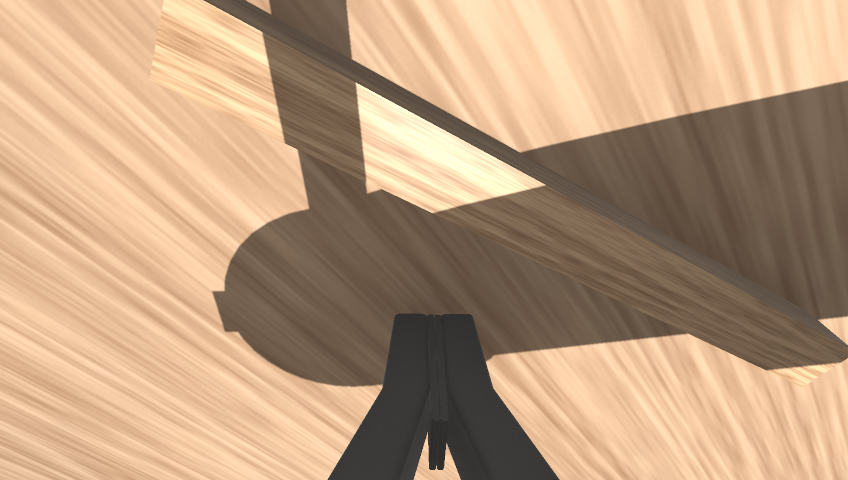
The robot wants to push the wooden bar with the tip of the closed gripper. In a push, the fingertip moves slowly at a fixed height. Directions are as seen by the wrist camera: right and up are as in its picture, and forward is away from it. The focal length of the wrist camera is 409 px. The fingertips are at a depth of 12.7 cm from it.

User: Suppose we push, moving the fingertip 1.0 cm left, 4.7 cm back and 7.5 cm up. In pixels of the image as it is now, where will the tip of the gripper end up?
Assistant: (384, 15)

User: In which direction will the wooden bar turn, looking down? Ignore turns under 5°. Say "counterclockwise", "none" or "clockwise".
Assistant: clockwise

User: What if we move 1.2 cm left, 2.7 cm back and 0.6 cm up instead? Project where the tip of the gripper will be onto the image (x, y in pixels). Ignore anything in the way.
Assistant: (384, 342)

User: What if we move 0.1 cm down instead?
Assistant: (432, 343)

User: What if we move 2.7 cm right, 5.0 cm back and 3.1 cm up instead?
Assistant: (580, 241)

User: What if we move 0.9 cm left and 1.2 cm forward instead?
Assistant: (406, 330)
